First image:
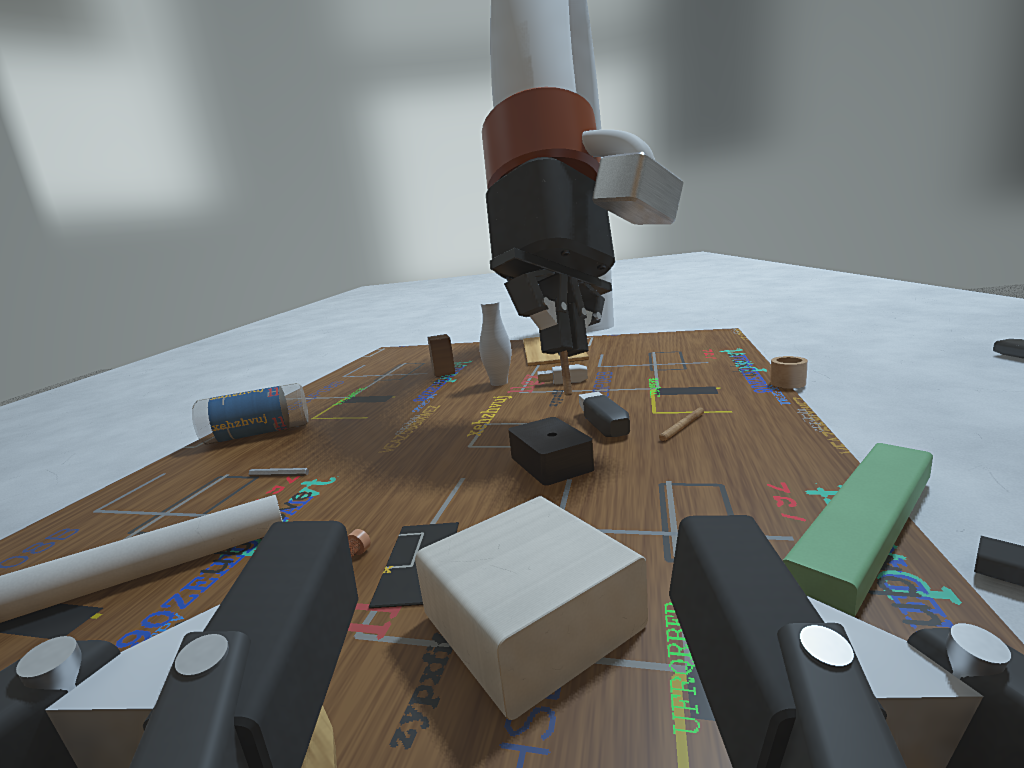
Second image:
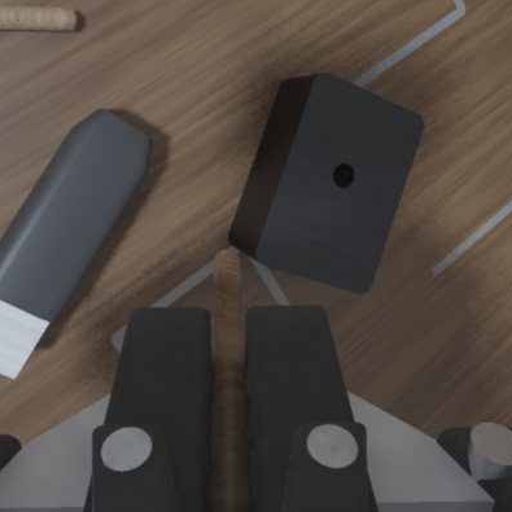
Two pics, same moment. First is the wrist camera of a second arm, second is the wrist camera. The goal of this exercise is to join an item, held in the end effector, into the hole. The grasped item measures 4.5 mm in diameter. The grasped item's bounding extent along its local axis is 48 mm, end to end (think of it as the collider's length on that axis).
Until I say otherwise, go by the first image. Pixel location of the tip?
(568, 395)
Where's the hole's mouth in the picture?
(552, 434)
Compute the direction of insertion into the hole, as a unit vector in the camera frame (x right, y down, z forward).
[0.10, 0.95, 0.28]
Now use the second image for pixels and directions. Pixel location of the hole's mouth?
(343, 175)
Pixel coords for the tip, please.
(227, 258)
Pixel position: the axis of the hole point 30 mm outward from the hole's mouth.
(443, 193)
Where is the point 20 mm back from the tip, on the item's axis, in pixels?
(228, 336)
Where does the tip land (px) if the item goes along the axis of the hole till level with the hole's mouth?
(209, 246)
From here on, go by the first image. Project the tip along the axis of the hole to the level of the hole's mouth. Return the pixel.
(569, 412)
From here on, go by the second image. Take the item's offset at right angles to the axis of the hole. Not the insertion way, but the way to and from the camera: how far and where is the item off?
23.4 mm too close to the camera
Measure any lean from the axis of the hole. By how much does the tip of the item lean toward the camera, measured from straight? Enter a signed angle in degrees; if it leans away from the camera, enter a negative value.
-11°
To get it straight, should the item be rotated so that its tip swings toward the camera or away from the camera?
Toward the camera
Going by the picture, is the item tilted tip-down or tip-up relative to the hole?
tip-up
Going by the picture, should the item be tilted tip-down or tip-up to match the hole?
tip-down
